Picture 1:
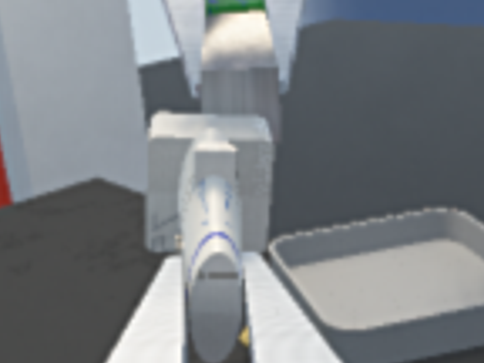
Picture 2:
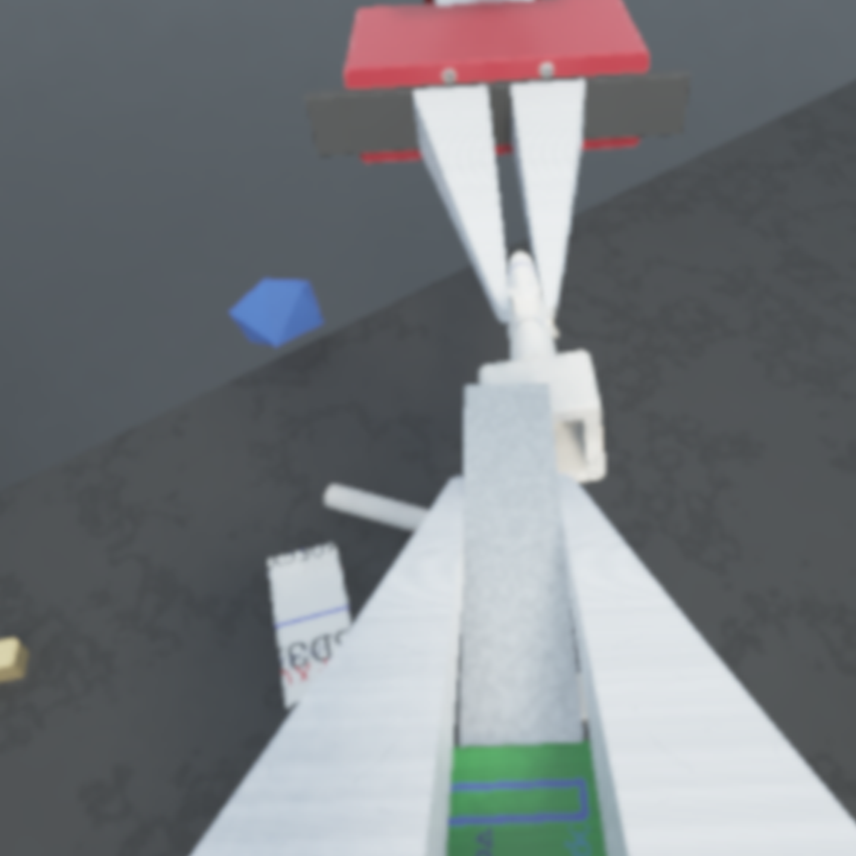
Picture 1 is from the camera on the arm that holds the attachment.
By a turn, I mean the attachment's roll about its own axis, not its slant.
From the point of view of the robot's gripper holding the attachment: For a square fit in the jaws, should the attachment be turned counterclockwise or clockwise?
Counterclockwise

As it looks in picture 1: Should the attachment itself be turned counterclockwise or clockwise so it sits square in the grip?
Counterclockwise

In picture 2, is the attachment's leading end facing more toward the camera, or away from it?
Toward

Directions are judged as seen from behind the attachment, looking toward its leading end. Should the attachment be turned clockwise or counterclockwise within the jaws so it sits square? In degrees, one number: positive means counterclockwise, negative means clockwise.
6
